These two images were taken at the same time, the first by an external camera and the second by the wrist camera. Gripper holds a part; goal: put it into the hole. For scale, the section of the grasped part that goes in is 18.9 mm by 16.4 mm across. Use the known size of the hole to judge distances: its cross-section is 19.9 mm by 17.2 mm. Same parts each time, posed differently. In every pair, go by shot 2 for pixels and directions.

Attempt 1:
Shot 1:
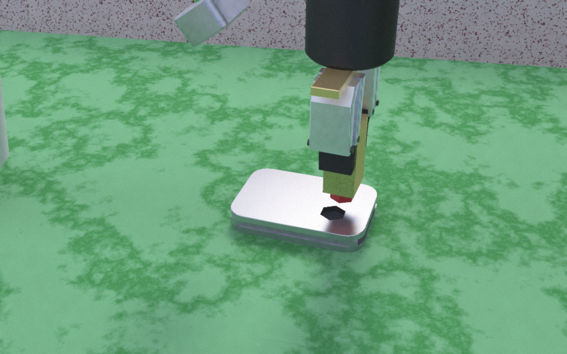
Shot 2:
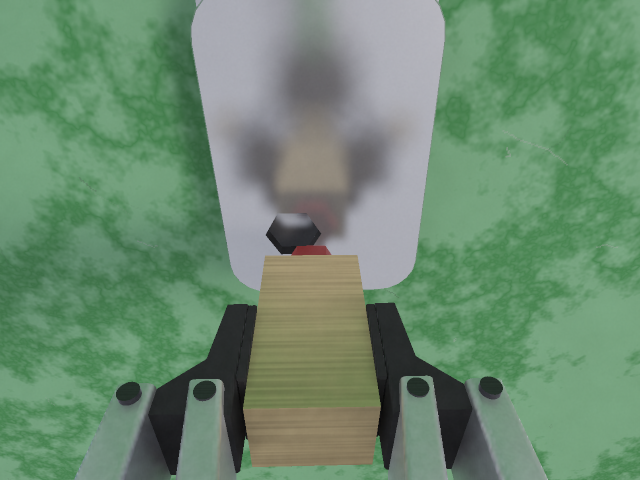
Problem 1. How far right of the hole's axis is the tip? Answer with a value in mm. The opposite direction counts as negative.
6.7

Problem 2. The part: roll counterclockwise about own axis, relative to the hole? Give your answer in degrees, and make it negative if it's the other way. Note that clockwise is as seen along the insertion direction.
-2

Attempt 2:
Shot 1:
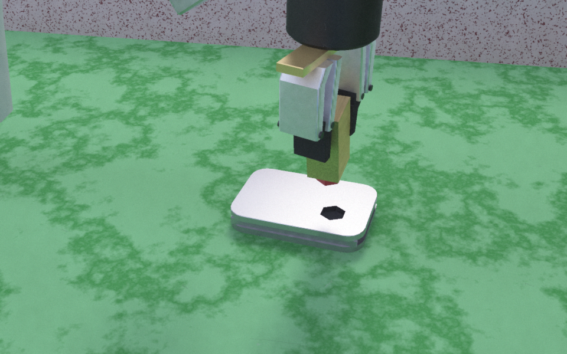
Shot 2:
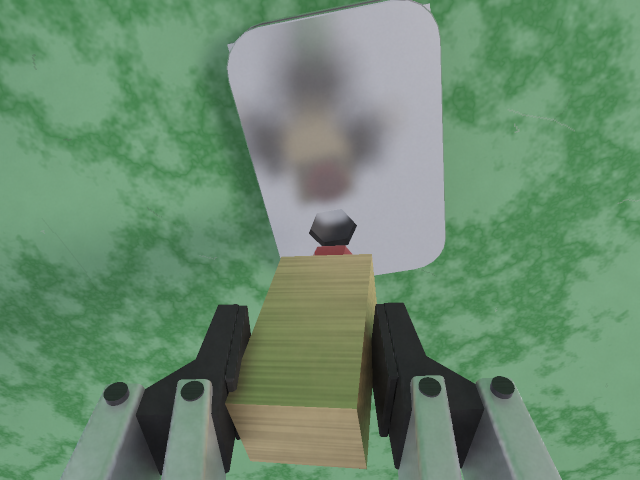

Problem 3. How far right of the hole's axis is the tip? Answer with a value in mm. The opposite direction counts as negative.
-0.3

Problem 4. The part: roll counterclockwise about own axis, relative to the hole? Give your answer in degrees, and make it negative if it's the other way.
-2

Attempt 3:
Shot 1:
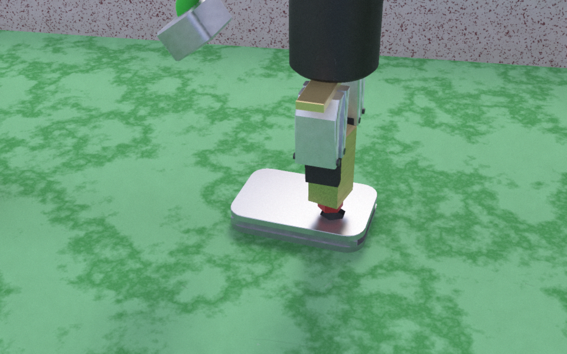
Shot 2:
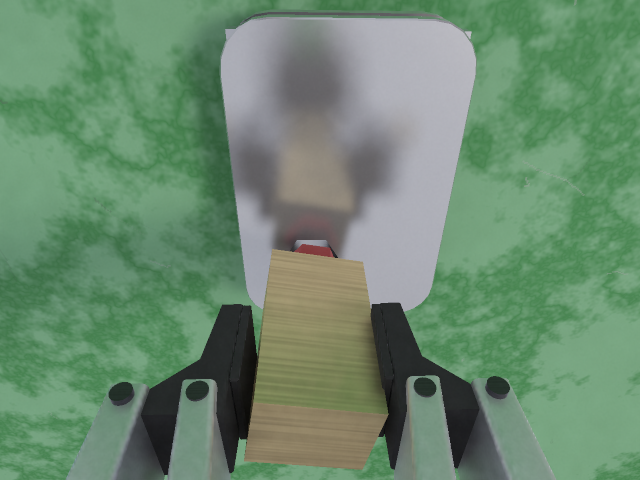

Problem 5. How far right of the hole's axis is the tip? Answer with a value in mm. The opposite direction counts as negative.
0.0

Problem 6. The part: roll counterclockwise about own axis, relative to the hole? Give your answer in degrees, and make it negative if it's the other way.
-10

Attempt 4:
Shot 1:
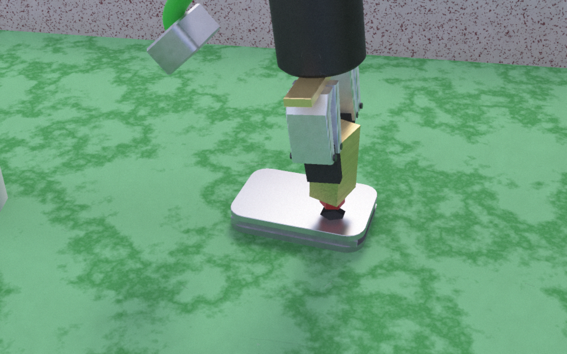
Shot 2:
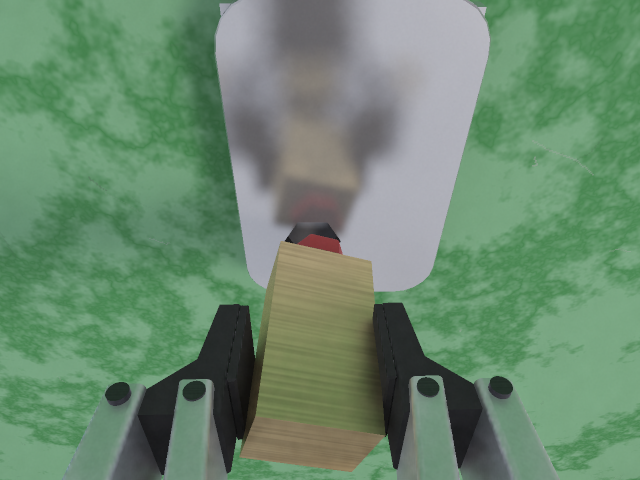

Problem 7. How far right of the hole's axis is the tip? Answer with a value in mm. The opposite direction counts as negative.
1.8

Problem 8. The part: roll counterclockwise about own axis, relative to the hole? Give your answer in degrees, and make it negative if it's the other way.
-15

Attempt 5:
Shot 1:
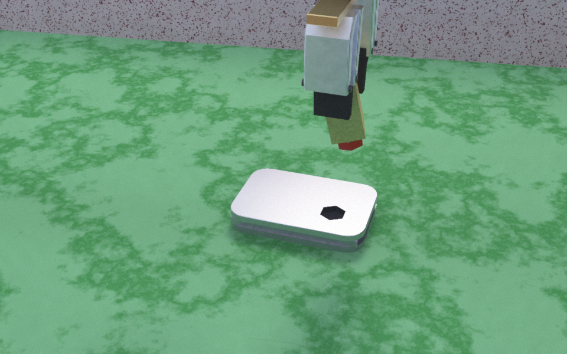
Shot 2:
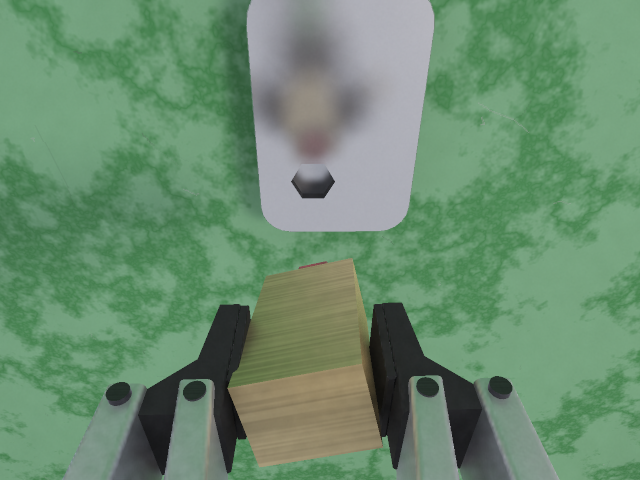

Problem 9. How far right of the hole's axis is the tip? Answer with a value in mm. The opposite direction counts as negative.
1.3

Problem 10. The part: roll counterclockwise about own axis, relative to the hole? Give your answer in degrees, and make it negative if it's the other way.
14
